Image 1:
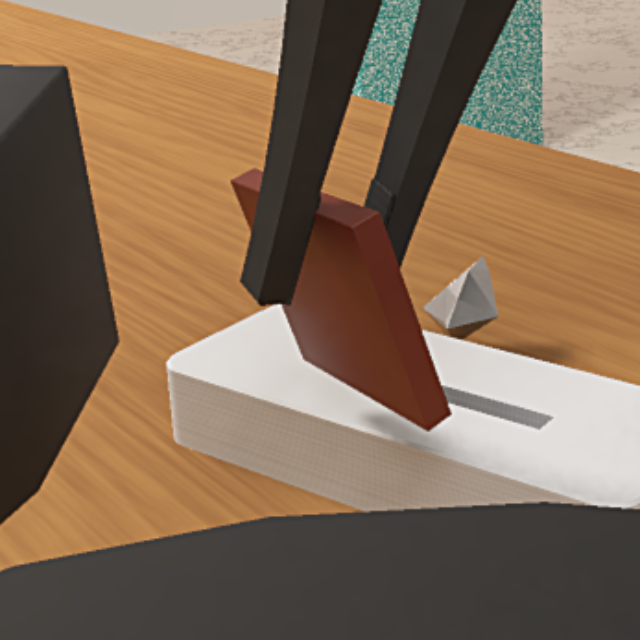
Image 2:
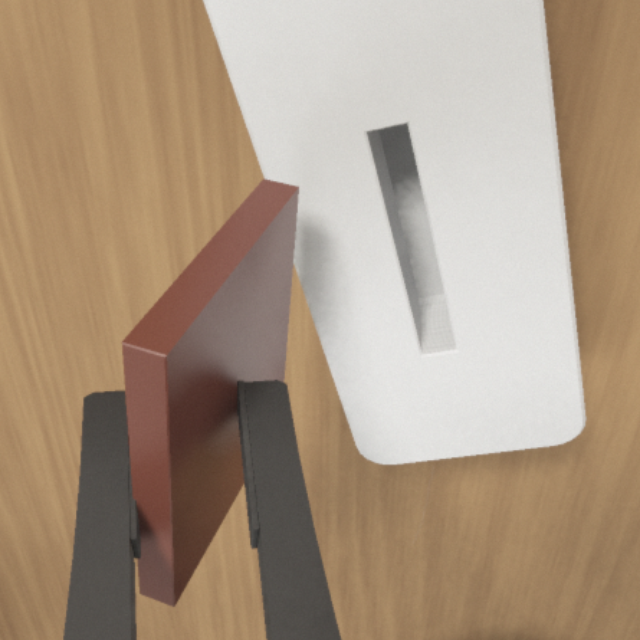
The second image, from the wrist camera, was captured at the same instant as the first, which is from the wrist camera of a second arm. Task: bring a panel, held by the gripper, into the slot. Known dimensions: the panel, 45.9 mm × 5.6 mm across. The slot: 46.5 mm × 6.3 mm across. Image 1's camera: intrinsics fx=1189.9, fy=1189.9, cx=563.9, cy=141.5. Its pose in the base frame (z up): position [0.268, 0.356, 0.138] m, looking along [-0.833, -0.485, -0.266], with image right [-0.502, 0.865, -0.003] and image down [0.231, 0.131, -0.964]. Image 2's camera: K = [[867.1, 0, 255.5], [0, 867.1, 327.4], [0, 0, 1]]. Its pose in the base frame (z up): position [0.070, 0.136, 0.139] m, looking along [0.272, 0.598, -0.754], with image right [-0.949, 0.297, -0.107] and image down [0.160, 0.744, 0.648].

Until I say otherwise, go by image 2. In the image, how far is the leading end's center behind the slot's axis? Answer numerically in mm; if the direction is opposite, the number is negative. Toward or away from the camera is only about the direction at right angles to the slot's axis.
+4.0

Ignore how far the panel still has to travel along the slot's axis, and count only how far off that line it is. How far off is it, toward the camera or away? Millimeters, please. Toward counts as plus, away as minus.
-4.0 mm

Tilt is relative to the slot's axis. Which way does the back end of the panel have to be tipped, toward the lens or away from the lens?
Away from the lens

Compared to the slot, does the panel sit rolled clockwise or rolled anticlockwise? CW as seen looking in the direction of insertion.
clockwise

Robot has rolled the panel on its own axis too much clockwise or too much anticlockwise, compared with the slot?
clockwise

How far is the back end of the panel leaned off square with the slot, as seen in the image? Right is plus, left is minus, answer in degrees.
-16°

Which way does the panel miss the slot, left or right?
left
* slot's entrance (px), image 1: (453, 394)
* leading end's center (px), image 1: (373, 386)
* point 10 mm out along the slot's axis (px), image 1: (451, 351)
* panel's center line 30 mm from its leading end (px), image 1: (322, 254)
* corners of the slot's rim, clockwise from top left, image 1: (357, 375), (375, 364), (555, 415), (539, 428)
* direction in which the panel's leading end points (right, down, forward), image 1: [0.25, 0.89, 0.39]
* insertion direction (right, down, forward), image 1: [0.00, 0.96, 0.27]
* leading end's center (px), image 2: (273, 308)
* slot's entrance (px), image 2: (415, 252)
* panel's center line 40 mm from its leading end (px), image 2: (160, 476)
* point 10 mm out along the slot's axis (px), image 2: (417, 288)
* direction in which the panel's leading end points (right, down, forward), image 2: [0.38, -0.55, 0.74]
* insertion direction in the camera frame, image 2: [0.11, -0.65, 0.75]
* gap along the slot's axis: 11.6 mm
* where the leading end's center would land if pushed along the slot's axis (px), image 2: (280, 265)
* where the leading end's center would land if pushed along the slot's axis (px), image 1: (375, 439)
